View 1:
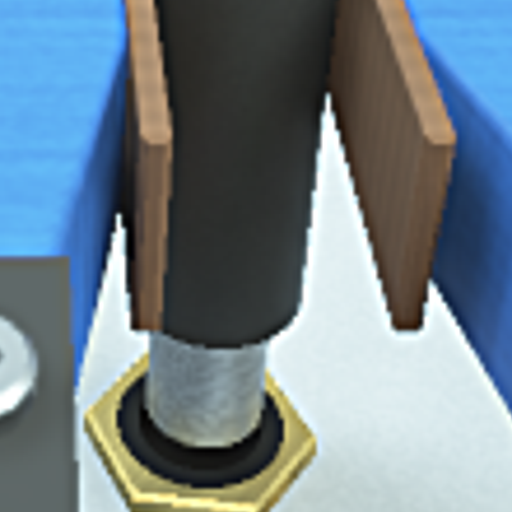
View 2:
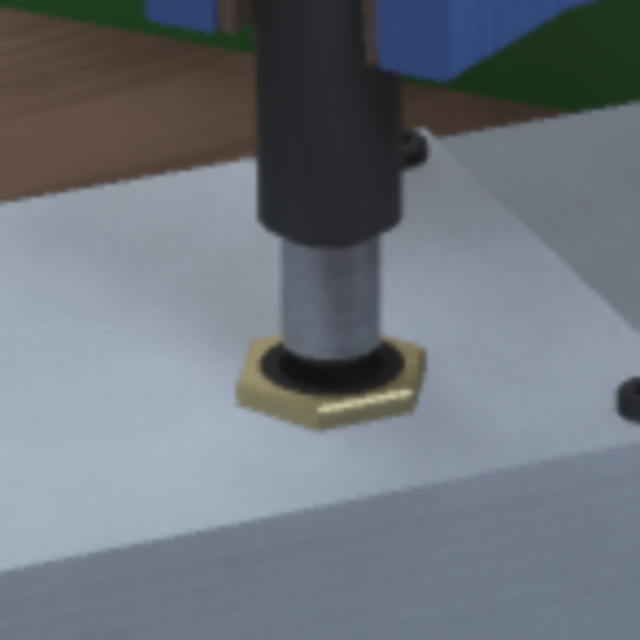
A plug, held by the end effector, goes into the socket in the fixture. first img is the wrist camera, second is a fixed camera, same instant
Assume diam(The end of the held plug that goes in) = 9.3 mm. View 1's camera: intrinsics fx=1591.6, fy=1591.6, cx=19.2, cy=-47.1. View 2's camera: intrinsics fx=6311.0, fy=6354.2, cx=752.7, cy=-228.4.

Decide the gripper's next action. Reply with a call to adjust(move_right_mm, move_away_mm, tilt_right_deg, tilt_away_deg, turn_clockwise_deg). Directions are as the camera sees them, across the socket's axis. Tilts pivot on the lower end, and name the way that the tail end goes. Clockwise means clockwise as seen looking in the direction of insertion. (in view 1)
adjust(-0.2, 0.3, 0, 0, 0)

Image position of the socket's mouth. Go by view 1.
(200, 422)

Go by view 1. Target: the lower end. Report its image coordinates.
(202, 414)

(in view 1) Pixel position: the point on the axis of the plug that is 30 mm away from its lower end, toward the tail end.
(227, 117)

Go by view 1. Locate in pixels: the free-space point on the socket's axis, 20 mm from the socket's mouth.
(215, 234)

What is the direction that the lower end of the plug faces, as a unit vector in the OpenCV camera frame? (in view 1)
[0.00, 0.86, 0.51]

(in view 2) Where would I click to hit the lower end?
(331, 351)

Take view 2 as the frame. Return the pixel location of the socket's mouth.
(331, 364)

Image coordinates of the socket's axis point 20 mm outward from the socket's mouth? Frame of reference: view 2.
(329, 166)

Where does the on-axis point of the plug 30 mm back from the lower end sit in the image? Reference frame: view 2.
(328, 52)

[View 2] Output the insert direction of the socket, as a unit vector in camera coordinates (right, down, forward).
[-0.01, 0.94, 0.35]

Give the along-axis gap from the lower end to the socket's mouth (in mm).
1 mm

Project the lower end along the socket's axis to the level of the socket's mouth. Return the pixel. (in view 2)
(332, 362)

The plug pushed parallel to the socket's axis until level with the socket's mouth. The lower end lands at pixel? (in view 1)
(201, 424)
